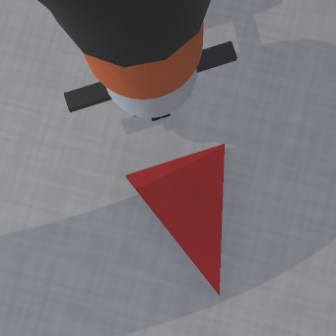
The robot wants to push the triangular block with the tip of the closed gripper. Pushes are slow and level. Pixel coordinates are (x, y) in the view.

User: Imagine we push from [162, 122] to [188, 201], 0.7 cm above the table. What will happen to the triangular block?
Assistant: It slides along with almost no turn.
